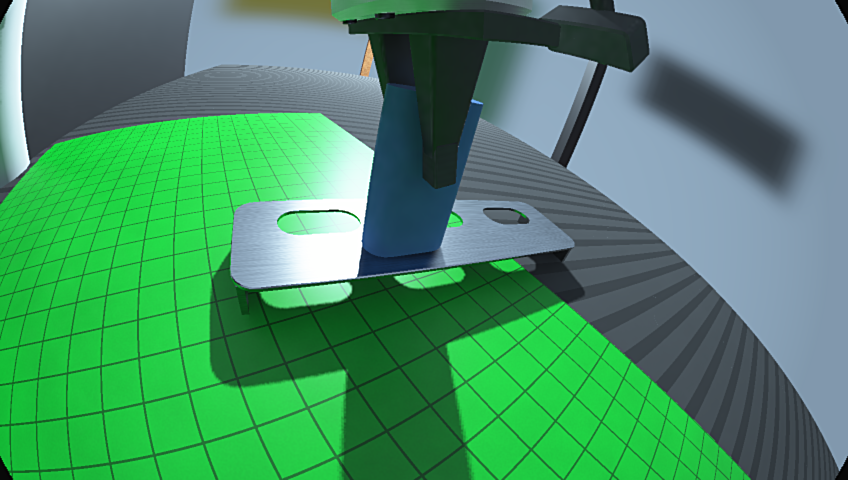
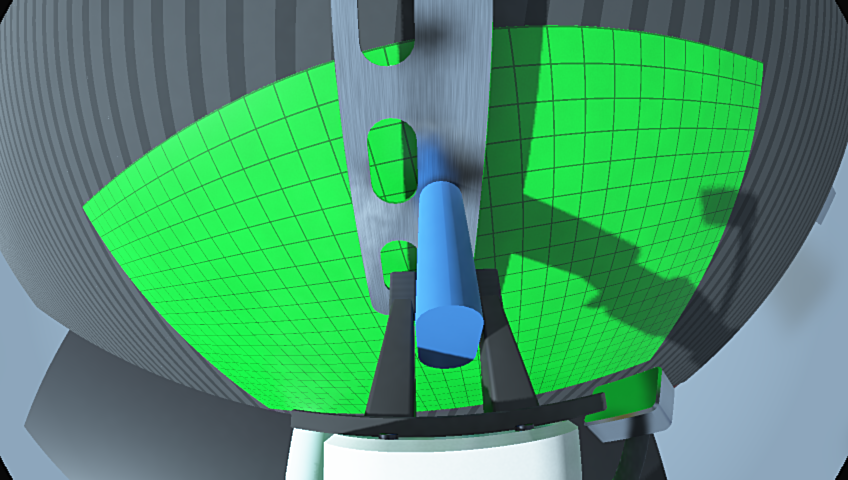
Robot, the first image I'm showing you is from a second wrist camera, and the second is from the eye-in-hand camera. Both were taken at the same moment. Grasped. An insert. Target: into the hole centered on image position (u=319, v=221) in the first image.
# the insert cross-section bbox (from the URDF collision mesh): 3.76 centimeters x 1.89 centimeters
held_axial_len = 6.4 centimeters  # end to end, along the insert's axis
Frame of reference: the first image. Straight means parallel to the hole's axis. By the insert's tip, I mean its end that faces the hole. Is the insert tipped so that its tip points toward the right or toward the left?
Its tip points toward the right.

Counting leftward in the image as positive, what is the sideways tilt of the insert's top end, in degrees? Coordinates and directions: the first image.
2.6°

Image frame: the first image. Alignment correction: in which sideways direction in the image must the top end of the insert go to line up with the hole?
Right

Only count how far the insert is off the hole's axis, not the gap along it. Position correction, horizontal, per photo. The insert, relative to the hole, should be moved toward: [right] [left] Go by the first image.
Left

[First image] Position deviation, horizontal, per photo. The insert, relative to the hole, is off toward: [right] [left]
Right

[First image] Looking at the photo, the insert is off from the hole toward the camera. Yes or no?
Yes

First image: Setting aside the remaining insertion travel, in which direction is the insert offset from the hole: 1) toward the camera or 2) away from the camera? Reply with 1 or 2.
1
